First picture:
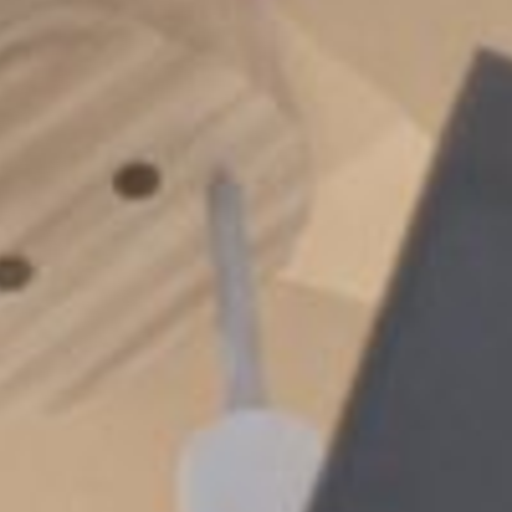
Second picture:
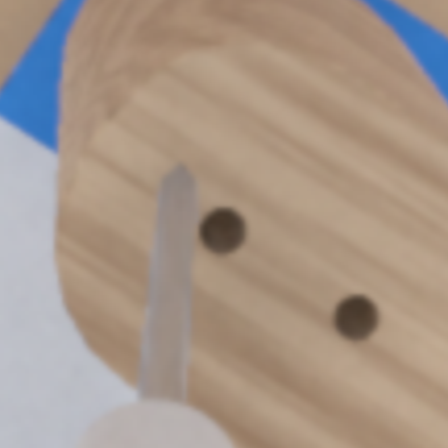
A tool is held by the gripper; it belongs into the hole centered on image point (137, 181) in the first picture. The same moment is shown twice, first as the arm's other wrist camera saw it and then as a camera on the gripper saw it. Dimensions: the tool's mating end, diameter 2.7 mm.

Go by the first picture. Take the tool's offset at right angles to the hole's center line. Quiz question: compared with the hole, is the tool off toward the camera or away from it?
Toward it
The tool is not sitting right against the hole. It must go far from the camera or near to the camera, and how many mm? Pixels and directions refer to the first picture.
Far from the camera, by 0.6 mm.
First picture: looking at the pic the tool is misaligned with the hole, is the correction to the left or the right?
to the left
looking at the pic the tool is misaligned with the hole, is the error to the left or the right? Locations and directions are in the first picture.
to the right
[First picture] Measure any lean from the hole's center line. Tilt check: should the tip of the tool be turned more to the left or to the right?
left
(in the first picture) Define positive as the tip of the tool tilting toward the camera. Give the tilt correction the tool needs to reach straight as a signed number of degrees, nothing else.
7
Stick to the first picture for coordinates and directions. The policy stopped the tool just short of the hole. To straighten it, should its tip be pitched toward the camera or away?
Its tip should be pitched toward the camera.
